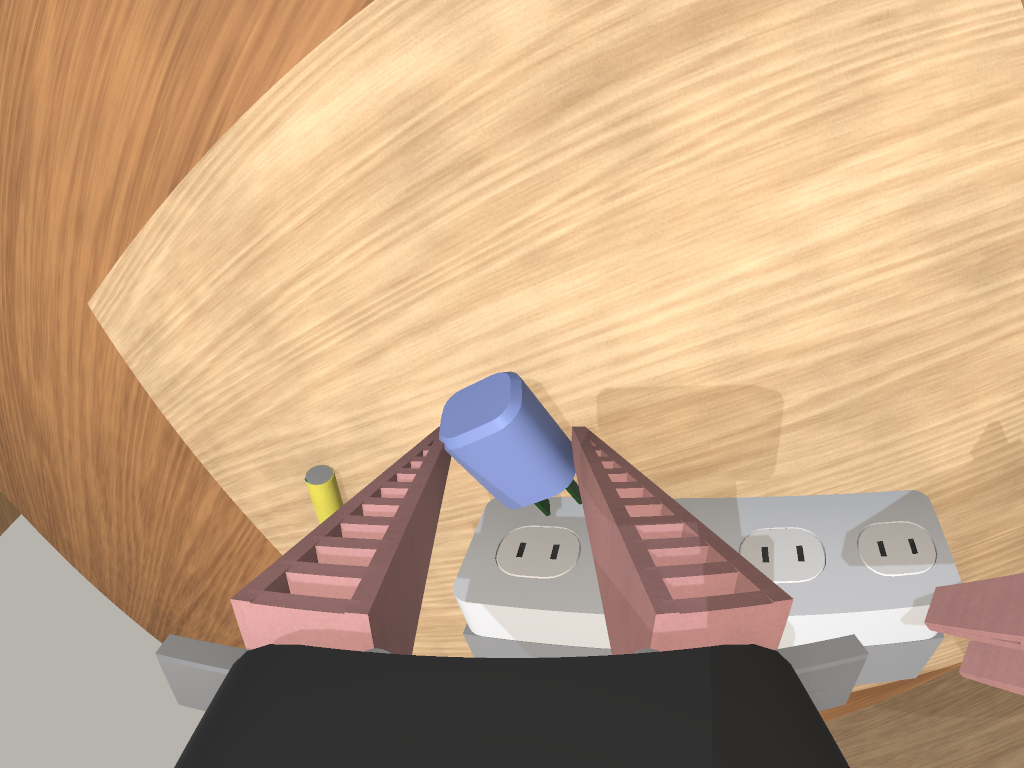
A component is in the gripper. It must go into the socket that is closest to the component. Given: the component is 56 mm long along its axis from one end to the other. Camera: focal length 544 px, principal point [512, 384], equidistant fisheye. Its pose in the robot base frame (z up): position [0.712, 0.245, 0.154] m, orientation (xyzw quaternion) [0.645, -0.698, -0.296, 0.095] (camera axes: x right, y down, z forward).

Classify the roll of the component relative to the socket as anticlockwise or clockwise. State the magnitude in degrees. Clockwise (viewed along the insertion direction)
11° anticlockwise
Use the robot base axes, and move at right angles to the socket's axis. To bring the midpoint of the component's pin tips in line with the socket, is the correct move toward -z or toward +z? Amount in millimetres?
8 mm +z
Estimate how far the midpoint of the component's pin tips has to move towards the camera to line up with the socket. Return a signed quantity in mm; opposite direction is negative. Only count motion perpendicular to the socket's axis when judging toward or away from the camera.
4
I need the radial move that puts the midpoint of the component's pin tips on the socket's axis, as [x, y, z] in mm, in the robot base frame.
[-0.4, 10.6, 8.2]
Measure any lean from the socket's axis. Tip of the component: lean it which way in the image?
Left
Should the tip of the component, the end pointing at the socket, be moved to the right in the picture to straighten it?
No
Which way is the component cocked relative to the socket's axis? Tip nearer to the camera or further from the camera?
Further
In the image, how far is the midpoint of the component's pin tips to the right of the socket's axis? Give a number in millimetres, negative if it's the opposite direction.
13
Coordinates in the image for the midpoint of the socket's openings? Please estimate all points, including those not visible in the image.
[537, 550]
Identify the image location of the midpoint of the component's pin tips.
[564, 503]
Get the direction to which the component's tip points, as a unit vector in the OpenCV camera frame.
[0.52, 0.64, 0.57]
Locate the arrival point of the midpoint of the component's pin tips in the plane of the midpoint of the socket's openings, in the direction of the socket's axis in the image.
[570, 535]
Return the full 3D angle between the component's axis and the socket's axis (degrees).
23
